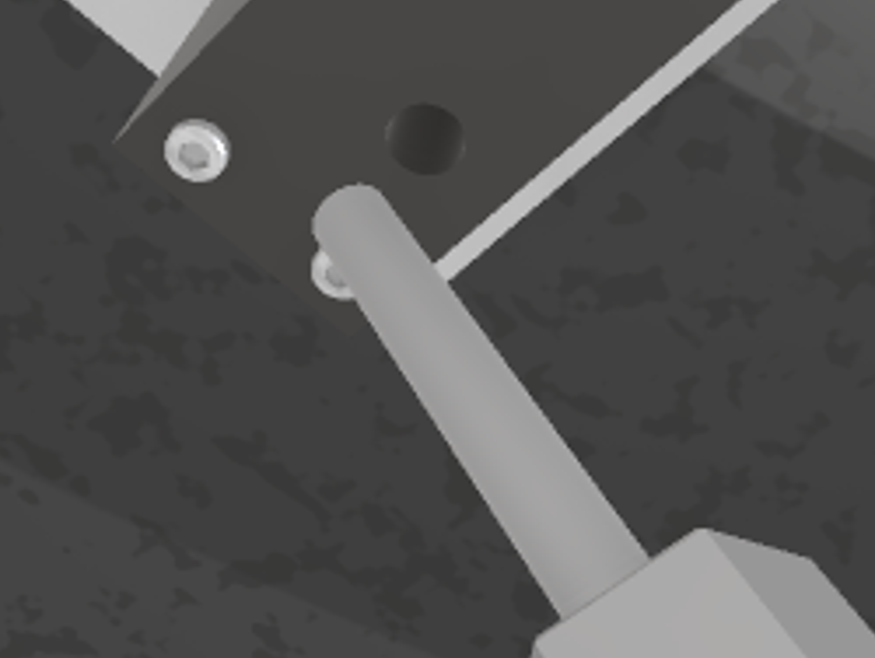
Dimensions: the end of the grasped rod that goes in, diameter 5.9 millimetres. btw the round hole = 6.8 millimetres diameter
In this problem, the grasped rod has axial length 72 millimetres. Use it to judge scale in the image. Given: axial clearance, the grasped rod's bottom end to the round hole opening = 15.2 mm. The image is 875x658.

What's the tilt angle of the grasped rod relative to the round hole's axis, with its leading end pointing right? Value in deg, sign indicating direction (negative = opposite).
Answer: -33
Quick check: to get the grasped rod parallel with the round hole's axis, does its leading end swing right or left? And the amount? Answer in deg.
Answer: Right, 33°
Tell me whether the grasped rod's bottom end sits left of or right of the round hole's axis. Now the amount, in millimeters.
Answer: Left, 3.8 mm
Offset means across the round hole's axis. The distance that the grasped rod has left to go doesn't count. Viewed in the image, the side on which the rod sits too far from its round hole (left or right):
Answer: Left
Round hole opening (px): (425, 139)
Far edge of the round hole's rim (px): (414, 173)
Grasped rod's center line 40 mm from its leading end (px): (628, 620)
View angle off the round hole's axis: 29°
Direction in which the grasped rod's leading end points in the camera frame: [-0.45, -0.51, 0.73]
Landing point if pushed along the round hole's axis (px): (382, 125)
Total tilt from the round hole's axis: 33°
